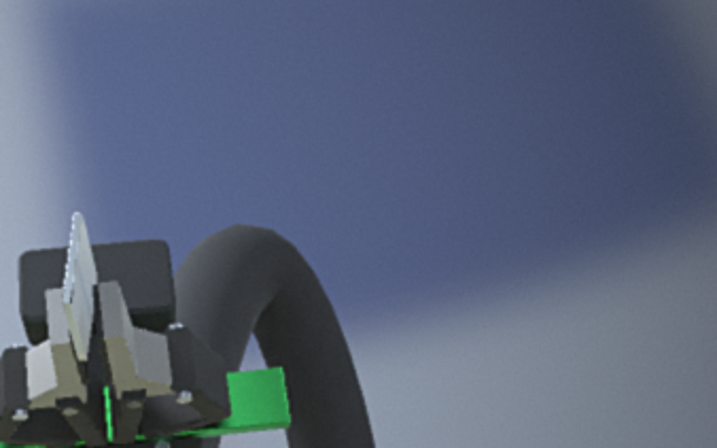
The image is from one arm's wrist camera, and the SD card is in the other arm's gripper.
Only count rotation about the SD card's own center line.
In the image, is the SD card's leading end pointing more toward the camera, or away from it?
Toward

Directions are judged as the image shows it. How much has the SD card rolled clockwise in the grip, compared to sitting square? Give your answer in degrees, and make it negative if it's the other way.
13

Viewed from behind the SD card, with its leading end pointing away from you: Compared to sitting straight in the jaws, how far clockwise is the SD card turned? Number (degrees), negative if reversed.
-13

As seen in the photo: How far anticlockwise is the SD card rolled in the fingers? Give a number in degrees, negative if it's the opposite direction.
-13
